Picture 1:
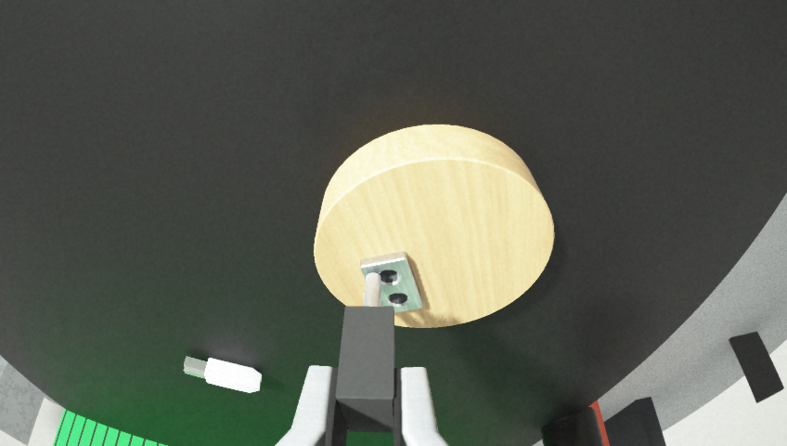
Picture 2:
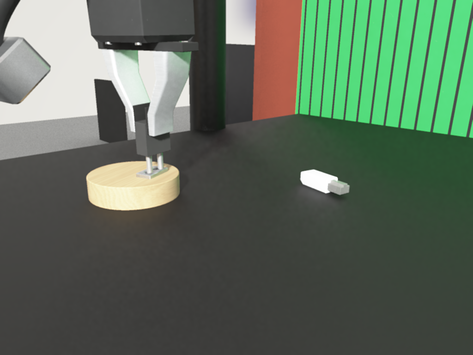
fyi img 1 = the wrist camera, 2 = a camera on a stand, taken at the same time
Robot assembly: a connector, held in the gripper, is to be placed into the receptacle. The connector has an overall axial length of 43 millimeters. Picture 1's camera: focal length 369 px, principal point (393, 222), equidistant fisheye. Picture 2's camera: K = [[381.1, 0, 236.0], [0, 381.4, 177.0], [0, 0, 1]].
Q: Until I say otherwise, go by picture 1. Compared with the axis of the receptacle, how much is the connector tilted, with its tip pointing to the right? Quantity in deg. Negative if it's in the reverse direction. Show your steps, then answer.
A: Tip at (374, 290)
30 mm back along its center line: (370, 374)
If it were straight, that would be at (372, 376)
The difference has a component of 1.9 px to the left
At about 3.72 px/mm, that's 1.9 / 3.72 = 0.5 mm
Its tail end leans asin(0.5 / 30) = 1° that way, so its tip points to the right
Answer: 1
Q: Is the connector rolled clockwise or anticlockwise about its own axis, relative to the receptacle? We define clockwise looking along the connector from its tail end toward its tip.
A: clockwise
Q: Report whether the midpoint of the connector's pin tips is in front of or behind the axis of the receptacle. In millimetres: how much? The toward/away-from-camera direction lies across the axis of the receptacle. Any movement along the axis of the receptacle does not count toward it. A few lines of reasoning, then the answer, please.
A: Picture 1: tip at (374, 290), receptacle at (393, 289)
Picture 2: tip at (155, 170), receptacle at (152, 170)
Let g be the gap along the axis, d the offset away from picture 1's camera, and s the offset to the right in picture 1
s ≈ -6.2 mm
In picture 1 it looks 0.2 mm out along the axis: 0.79 g + 0.62 d + 0.02 s = 0.2
In picture 2 it looks 2.6 mm across the axis (right is positive): 0.79 d - 0.61 s = 2.6
Solving: g = 1.6 mm, d = -1.5 mm
Answer: in front, 1.5 mm
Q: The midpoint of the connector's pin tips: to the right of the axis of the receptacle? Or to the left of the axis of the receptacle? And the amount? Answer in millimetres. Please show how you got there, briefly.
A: Tip at (374, 290), receptacle at (393, 289)
Gap along the axis ≈ 1.6 mm
Pushed straight in, it lands at (374, 286)
Its miss has a component of 19.1 px to the left
Scale that way ≈ 3.1 px/mm
Offset = 19.1 / 3.1 = 6.2 mm
Answer: left, 6.2 mm
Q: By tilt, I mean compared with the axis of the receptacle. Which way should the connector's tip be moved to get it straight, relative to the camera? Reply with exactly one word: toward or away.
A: toward
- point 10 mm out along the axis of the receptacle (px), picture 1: (394, 314)
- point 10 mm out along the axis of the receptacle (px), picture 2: (151, 159)
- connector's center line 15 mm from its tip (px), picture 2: (154, 153)
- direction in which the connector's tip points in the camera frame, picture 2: [0.00, 0.94, 0.35]
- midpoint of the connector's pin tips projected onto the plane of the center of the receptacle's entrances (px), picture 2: (155, 172)
